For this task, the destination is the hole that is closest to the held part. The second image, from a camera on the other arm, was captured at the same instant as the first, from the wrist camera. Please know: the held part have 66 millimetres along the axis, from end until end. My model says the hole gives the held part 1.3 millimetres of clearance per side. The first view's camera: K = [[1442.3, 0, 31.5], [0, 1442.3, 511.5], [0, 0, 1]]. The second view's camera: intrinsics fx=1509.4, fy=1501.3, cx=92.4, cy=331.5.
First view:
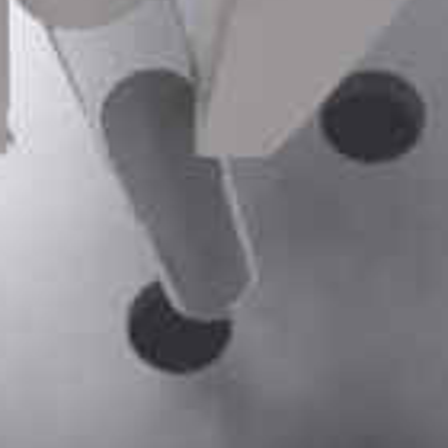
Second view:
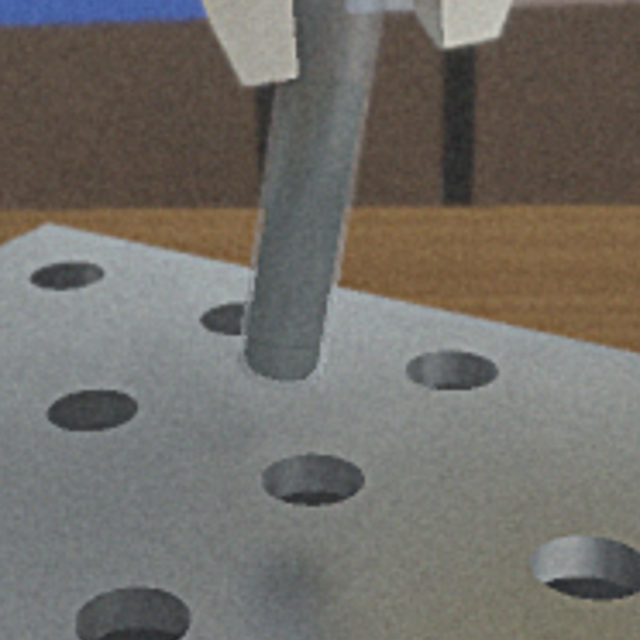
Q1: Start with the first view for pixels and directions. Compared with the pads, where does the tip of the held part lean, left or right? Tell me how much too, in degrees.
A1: right, 16°
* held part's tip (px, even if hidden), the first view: (212, 280)
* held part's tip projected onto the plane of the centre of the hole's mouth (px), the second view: (282, 477)
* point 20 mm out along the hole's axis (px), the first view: (178, 255)
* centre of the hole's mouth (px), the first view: (179, 323)
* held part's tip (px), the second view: (278, 372)
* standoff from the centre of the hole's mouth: 15 mm
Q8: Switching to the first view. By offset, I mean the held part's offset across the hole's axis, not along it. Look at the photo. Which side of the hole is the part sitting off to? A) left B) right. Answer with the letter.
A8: B
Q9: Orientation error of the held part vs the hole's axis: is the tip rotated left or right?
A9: right
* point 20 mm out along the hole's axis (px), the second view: (309, 337)
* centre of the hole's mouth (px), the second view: (312, 479)
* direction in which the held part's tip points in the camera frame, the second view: [-0.09, 0.91, 0.42]
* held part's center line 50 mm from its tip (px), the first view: (117, 29)
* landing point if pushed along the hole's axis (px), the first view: (209, 330)
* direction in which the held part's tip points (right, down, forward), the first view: [0.27, 0.25, 0.93]
